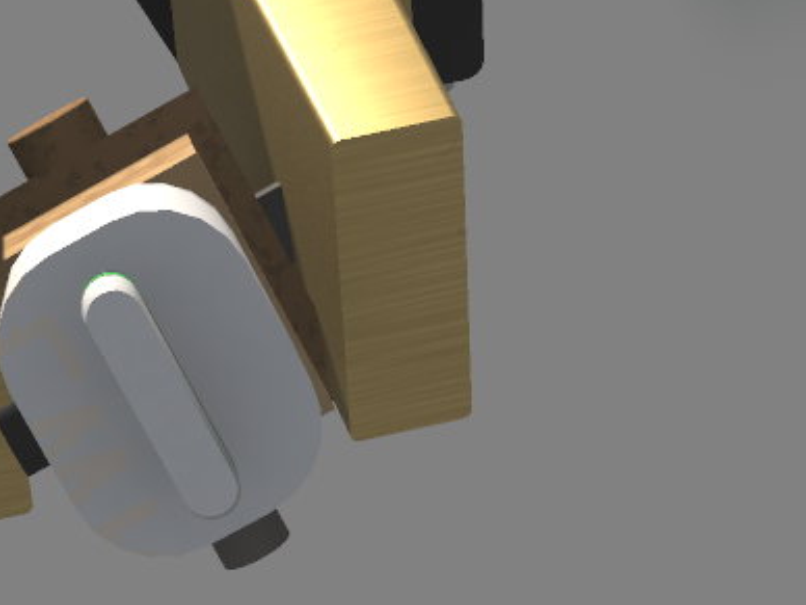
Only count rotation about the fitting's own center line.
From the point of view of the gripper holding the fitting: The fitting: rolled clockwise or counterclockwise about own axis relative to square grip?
clockwise
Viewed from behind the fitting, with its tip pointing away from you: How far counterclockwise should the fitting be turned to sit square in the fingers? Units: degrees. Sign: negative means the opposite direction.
+18
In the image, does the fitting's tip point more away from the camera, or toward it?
toward
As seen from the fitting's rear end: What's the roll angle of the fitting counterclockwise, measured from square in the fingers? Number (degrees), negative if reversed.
-18
